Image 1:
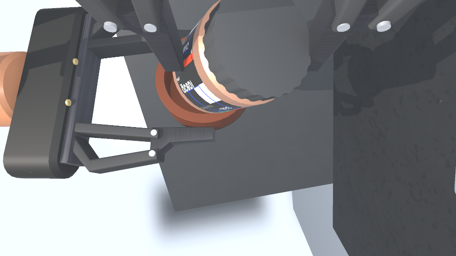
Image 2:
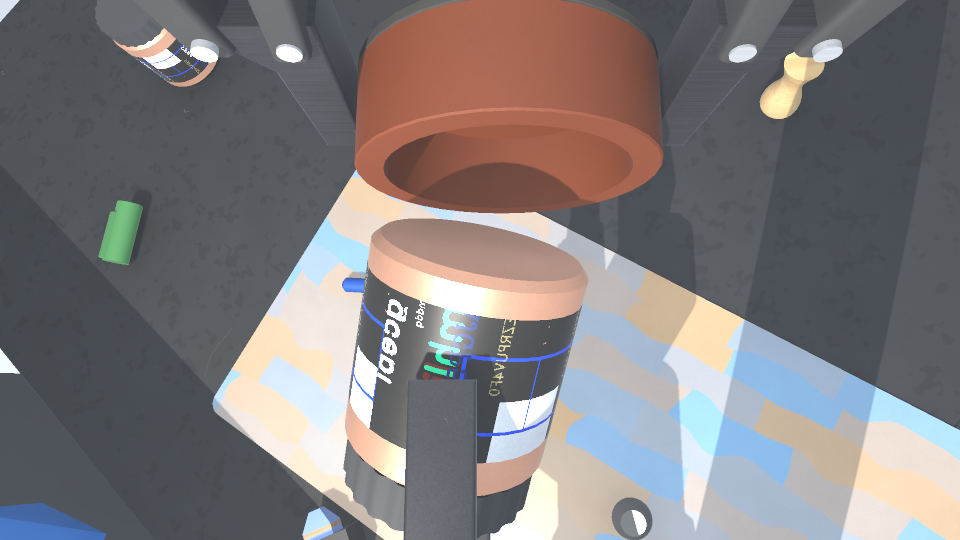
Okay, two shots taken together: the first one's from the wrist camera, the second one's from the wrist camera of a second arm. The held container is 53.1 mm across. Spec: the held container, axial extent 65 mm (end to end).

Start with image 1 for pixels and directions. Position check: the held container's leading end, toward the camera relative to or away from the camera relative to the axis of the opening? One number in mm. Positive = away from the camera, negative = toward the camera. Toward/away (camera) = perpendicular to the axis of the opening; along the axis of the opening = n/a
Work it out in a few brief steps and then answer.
Image 1: leading end at [212, 73], opening at [204, 75]
Image 2: leading end at [482, 245], opening at [507, 175]
Let g be the gap along the axis, d the offset away from image 1's camera, and s the offset to the right in image 1
s ≈ 5.6 mm
In image 1 it looks 0.5 mm out along the axis: 0.44 g + 0.9 d - 0.03 s = 0.5
In image 2 it looks 16.8 mm out along the axis: 0.95 g - 0.05 d + 0.32 s = 16.8
Solving: g = 15.4 mm, d = -6.8 mm
Answer: -6.8

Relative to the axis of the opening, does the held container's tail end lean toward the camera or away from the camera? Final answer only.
toward
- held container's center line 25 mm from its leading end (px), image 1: [228, 63]
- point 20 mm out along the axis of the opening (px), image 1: [201, 61]
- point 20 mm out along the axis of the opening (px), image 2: [507, 258]
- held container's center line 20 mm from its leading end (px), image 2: [467, 321]
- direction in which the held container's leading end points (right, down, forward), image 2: [0.19, -0.94, -0.28]
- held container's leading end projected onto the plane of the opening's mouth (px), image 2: [482, 184]
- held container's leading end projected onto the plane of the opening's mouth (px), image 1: [213, 83]

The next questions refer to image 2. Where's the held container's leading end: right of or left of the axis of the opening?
left

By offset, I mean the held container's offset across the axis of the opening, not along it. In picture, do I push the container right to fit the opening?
Yes
